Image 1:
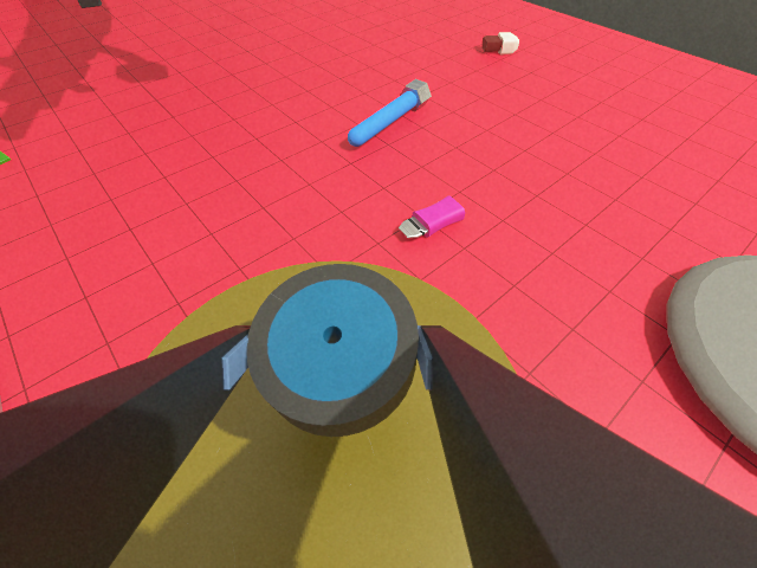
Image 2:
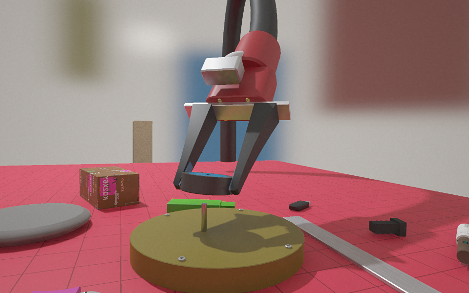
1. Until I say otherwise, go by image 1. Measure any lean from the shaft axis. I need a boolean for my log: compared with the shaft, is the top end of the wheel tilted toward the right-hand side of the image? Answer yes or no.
no
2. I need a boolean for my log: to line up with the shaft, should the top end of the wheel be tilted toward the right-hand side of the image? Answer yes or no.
yes
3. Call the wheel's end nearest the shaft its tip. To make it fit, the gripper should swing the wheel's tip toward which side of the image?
Left
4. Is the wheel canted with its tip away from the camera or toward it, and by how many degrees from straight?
Tip away from the camera, 5°
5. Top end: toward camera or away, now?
toward
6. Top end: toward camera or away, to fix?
away
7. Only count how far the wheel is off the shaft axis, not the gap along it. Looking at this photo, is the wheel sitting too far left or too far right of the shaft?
It's sitting too far left.
